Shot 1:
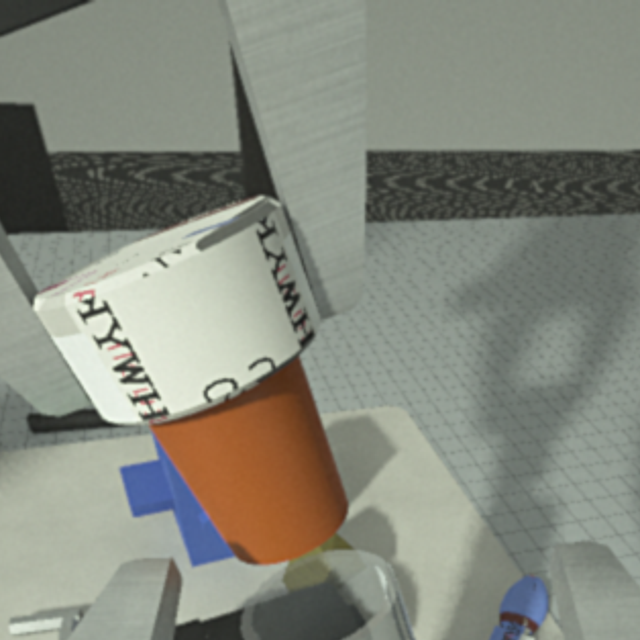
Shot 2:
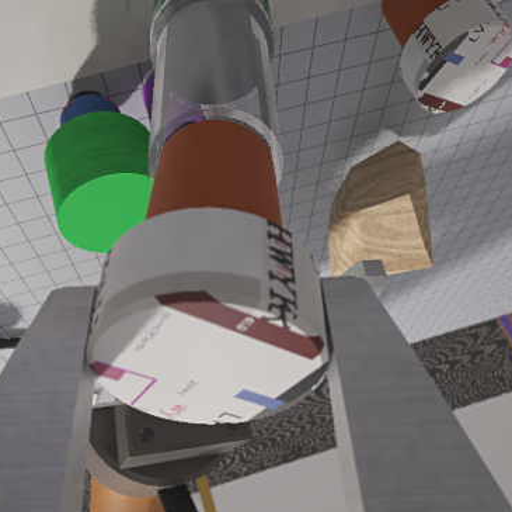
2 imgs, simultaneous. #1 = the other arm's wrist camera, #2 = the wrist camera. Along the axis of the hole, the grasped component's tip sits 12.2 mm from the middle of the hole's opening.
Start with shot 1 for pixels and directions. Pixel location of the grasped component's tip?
[289, 524]
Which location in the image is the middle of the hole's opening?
[318, 600]
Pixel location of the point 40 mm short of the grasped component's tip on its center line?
[179, 298]
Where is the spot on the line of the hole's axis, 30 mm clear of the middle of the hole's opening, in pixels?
[256, 457]
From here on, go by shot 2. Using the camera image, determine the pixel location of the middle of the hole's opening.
[215, 169]
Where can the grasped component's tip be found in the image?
[215, 172]
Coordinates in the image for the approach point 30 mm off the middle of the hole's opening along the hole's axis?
[218, 268]
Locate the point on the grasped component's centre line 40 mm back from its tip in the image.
[208, 335]
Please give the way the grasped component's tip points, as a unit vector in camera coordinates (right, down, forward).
[0.02, -0.82, 0.57]
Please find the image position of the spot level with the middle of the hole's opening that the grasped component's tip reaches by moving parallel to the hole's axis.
[214, 135]
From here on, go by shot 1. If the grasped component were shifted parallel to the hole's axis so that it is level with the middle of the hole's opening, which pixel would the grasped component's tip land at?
[311, 574]
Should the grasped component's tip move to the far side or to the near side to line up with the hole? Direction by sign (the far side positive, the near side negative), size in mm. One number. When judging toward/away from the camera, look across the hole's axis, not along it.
-8.7
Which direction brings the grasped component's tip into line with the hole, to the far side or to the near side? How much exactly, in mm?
near side, 8.7 mm
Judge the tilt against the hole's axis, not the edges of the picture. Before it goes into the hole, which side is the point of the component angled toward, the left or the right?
It's angled toward the right.
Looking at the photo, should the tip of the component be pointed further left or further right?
It should be pointed further left.
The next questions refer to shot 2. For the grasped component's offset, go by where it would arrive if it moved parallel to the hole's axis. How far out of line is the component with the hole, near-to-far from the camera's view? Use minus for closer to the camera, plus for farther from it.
-8.7 mm
